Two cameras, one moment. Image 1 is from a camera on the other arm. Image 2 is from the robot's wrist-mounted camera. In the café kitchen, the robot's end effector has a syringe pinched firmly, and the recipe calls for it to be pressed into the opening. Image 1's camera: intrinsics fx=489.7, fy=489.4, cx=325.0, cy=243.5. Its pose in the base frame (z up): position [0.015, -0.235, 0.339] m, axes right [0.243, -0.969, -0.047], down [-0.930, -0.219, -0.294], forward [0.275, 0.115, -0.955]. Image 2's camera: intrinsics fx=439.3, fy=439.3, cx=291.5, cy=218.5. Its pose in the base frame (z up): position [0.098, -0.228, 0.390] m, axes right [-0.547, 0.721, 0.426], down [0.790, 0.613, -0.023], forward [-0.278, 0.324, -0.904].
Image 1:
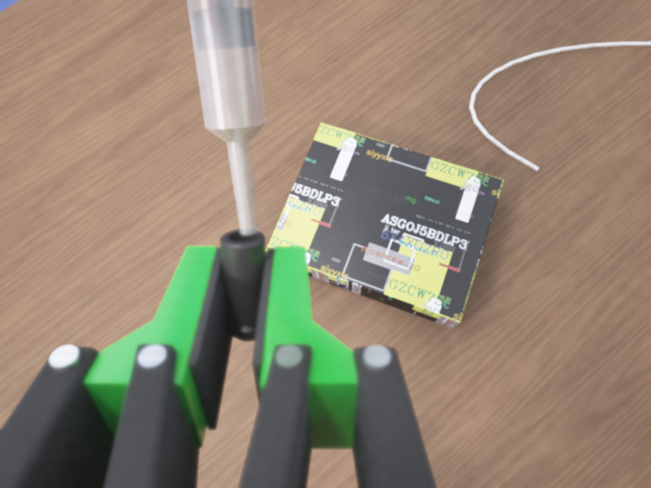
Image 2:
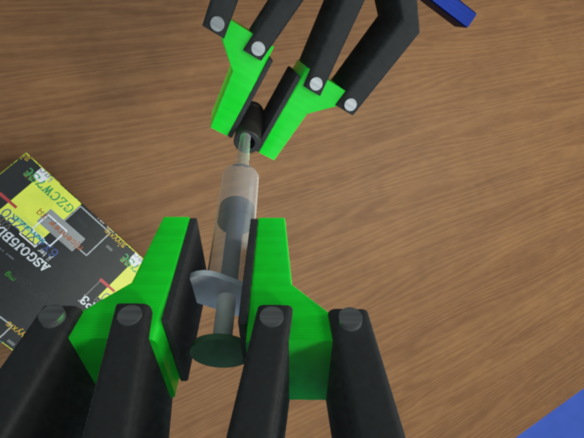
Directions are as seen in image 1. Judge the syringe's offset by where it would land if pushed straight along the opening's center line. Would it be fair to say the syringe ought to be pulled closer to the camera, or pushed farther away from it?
pushed
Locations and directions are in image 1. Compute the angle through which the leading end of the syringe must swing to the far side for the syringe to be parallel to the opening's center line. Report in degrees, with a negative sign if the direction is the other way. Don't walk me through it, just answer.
5
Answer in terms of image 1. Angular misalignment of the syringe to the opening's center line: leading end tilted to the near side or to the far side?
Near side
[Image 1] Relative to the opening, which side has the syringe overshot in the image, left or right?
Right
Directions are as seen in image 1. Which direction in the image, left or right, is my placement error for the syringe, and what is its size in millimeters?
Right, 2 mm
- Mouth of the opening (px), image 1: [242, 236]
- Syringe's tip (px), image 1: [249, 232]
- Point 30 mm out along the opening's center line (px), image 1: [231, 91]
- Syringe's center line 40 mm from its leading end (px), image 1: [223, 19]
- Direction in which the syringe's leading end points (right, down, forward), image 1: [0.06, 0.94, 0.34]
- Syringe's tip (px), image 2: [245, 136]
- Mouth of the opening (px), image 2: [246, 142]
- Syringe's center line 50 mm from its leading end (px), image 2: [232, 246]
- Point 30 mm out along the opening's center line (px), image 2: [238, 193]
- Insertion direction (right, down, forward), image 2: [0.01, -0.66, 0.75]
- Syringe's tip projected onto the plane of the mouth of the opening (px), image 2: [246, 132]
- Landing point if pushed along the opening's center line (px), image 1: [250, 243]
